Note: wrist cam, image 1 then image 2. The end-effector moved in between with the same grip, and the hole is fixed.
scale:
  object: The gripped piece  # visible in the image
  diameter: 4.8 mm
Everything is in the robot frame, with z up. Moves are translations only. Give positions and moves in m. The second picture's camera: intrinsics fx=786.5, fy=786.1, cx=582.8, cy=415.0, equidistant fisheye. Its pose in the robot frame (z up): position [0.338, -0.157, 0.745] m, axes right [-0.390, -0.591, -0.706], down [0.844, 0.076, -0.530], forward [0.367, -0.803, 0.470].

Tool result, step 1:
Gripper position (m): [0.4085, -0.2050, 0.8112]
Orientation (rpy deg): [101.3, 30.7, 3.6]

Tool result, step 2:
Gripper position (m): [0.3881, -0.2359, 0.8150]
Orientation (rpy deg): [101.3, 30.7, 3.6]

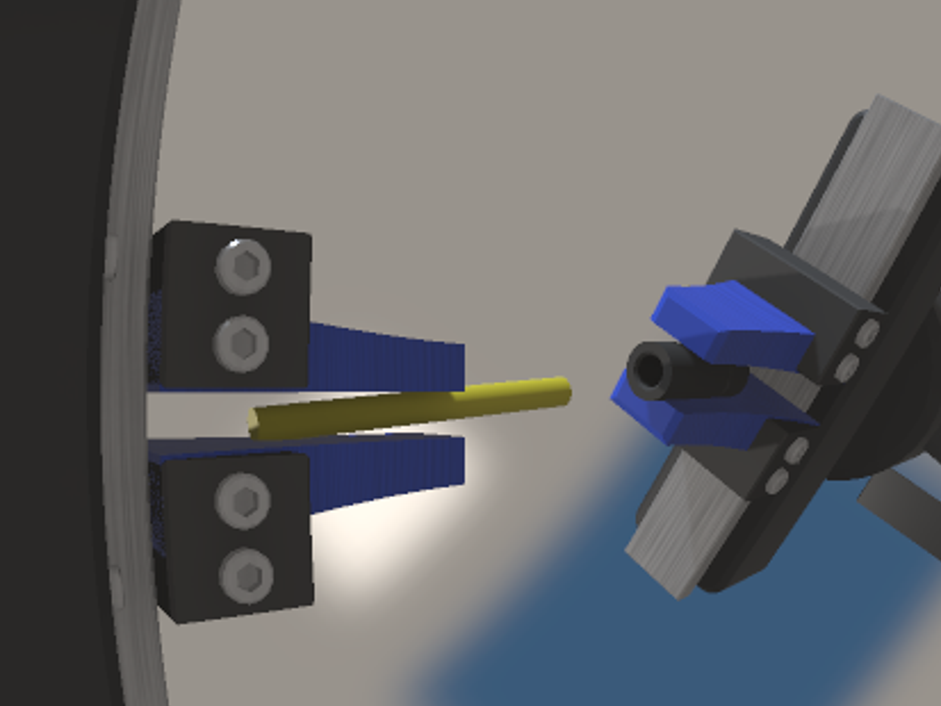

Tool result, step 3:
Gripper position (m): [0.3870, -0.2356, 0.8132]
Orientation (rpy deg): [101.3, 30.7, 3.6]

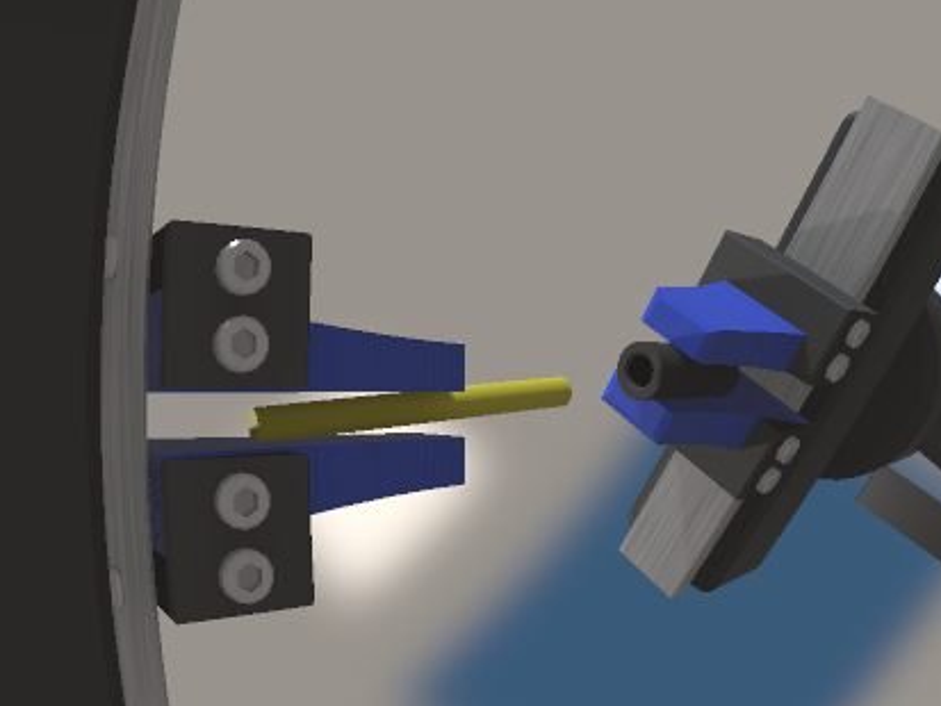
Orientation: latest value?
[101.3, 30.7, 3.6]

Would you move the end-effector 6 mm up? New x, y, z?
[0.3870, -0.2356, 0.8192]

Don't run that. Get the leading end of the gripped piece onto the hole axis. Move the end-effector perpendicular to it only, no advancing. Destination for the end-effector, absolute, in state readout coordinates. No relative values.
[0.3801, -0.2345, 0.8080]
